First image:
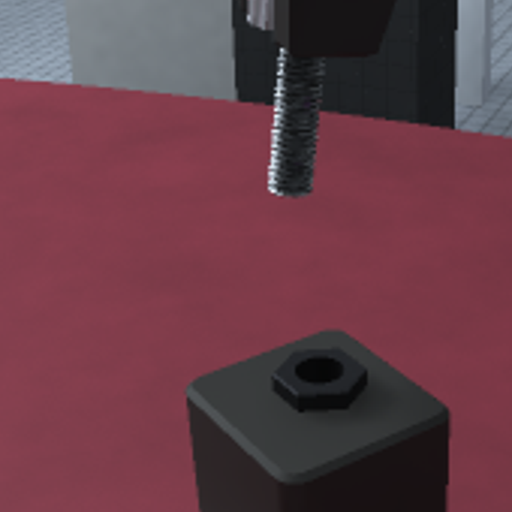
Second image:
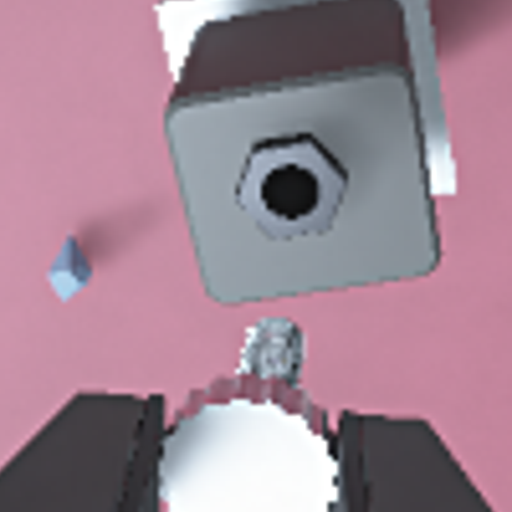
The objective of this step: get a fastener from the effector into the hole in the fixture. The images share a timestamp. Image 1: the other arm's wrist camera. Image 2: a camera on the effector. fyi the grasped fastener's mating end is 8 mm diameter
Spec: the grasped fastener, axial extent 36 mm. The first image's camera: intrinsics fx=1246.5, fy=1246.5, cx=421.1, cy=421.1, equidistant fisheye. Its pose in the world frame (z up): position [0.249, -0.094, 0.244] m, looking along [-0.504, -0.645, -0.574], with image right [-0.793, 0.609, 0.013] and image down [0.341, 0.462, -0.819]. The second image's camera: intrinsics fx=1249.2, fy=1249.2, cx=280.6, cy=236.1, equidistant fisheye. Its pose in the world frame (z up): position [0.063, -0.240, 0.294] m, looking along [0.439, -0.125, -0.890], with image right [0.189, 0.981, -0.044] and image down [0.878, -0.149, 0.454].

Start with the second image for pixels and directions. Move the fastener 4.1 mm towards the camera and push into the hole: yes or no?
No. Swing the fastener's tail end 3.0° right and 7.9° away from the camera, pivoting on its tip. Then make that move, and push it straight in.
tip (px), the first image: (290, 190)
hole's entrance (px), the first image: (319, 370)
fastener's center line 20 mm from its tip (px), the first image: (300, 79)
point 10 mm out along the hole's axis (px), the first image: (317, 324)
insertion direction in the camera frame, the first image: [-0.01, 0.82, 0.57]
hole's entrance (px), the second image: (291, 192)
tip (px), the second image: (276, 342)
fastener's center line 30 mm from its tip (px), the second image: (252, 452)
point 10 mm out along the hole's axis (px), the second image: (288, 220)
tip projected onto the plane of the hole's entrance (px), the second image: (287, 215)
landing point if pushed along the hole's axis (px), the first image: (298, 373)
